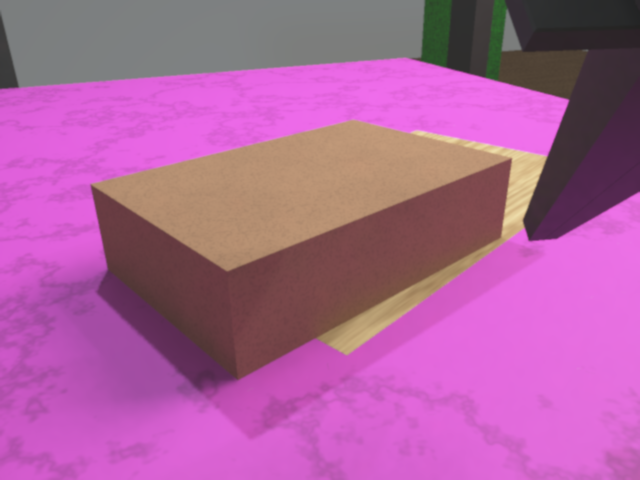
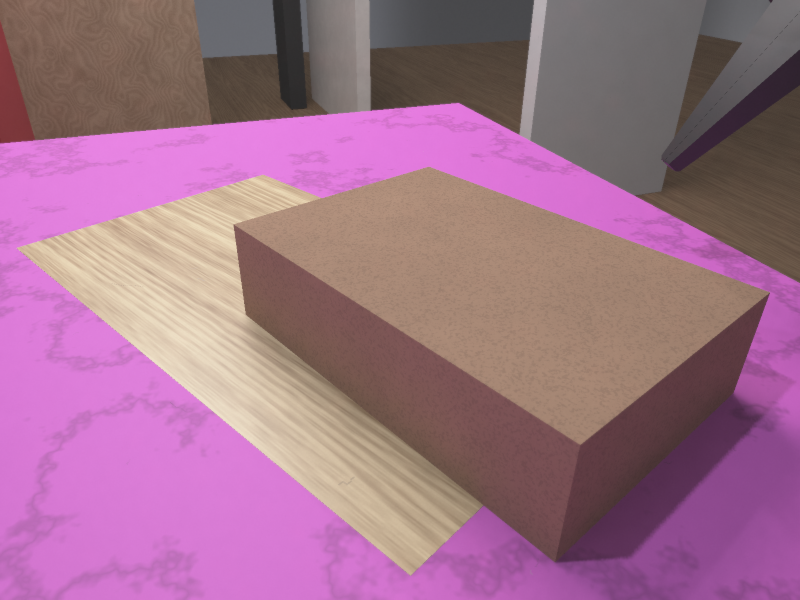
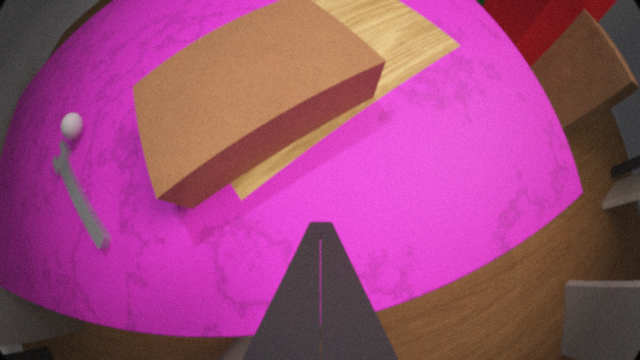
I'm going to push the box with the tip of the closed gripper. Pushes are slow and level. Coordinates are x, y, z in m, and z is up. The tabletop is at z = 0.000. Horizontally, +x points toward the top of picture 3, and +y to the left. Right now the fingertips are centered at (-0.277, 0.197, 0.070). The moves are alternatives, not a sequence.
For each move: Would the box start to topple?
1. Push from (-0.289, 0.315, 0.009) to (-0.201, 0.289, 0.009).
No.
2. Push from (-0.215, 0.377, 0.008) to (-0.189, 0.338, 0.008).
No.
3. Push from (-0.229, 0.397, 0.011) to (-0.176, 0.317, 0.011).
No.
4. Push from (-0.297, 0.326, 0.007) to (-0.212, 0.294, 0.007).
No.
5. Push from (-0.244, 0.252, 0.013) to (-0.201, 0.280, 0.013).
No.
